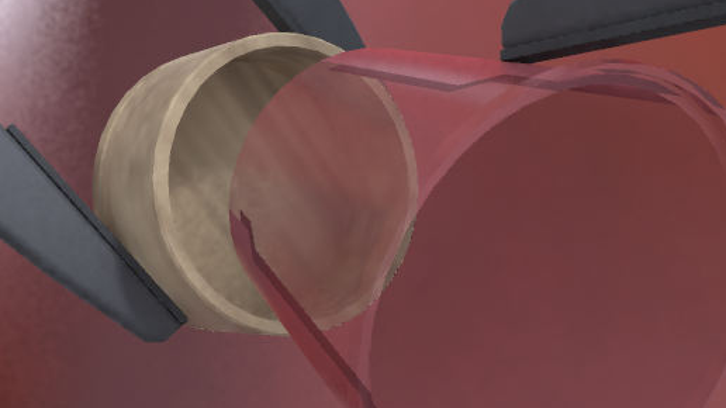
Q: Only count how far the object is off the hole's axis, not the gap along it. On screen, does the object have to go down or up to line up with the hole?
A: Up

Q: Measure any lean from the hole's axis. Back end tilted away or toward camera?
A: toward

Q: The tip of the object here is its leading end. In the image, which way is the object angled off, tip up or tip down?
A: Tip up

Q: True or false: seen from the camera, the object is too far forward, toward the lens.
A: True

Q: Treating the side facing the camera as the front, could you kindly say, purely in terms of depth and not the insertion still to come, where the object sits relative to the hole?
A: In front of it
